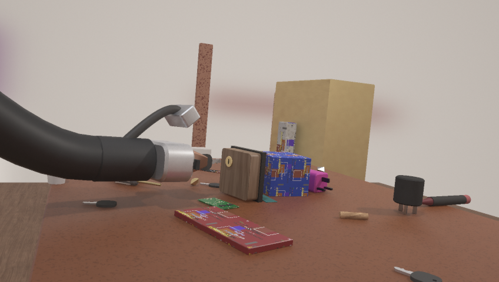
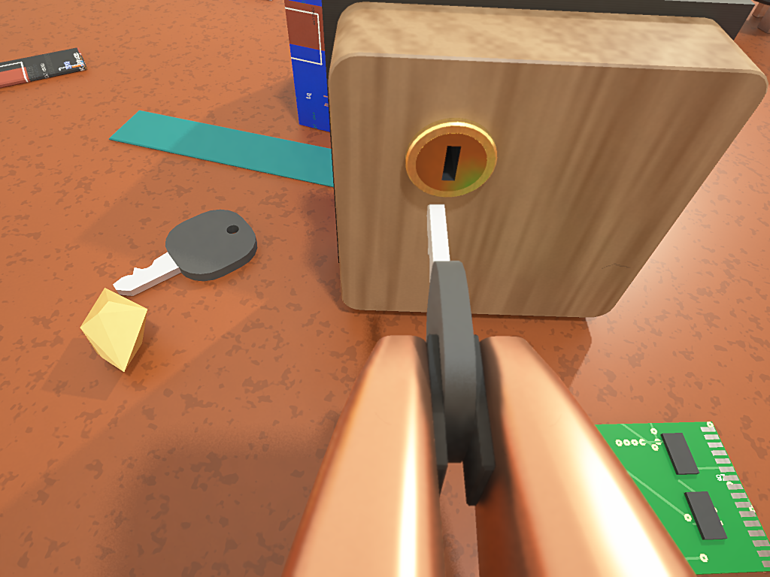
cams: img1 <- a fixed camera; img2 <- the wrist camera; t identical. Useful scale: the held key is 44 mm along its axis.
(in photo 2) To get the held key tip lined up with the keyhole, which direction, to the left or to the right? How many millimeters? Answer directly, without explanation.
right, 4 mm

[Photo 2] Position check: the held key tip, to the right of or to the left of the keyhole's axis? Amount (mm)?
left, 4 mm

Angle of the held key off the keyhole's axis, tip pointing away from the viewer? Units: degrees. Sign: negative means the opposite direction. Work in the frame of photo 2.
0

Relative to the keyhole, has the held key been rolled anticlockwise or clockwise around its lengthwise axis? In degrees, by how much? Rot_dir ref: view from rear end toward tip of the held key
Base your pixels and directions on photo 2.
anticlockwise, 2°

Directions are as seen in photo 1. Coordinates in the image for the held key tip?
[220, 161]

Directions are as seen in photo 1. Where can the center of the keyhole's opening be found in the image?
[228, 161]

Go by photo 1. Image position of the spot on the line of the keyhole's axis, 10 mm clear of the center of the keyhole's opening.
[223, 161]

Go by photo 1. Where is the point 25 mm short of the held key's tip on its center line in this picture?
[208, 161]

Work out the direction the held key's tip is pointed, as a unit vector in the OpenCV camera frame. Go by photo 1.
[0.77, 0.01, 0.64]

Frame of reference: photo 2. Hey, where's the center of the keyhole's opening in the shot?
[451, 163]

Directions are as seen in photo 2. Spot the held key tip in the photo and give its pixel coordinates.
[434, 210]

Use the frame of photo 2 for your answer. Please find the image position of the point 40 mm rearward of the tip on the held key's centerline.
[450, 420]

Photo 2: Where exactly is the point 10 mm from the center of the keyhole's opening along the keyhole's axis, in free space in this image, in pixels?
[454, 197]

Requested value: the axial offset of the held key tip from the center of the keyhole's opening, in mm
14 mm

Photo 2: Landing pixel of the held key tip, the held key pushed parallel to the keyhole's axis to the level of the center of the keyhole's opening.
[431, 163]

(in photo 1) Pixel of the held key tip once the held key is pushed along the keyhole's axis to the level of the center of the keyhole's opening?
[227, 161]
